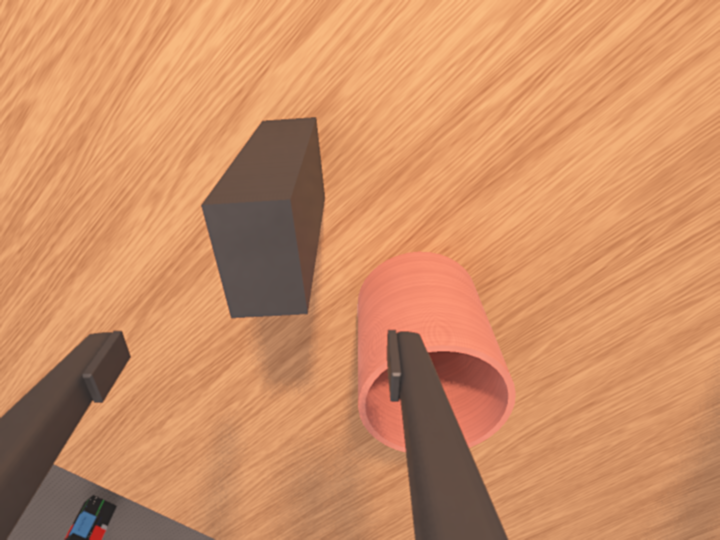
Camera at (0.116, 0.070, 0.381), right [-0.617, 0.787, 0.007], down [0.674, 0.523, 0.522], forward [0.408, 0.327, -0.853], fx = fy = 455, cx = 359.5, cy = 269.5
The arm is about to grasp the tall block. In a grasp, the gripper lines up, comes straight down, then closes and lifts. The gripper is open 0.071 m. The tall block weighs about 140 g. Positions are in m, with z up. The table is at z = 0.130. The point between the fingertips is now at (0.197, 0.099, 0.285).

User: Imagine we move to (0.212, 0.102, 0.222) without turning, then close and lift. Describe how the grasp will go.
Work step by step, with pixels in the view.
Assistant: Open fingertips: (185, 264) and (359, 264)
Their height above the table: 0.092 m
Way in: clear.
The fingers overlap it by 0.022 m from their tips.
Width at the pads: 0.029 m
Once gripped, the pads press on it head-on.
Weight: about 140 g
Center of mass: (281, 200), 0.014 m horizontally from the middle of where it's gripped
The pads can hold that.
Answer: It's held firmly, and lifts cleanly.

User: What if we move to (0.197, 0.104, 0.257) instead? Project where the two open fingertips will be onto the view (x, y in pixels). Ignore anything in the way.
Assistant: (179, 293) and (395, 292)

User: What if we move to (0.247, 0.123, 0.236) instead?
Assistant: (183, 364) and (349, 363)

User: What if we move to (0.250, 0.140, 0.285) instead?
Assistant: (177, 490) and (380, 488)

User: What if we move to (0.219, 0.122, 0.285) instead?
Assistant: (169, 419) and (399, 418)
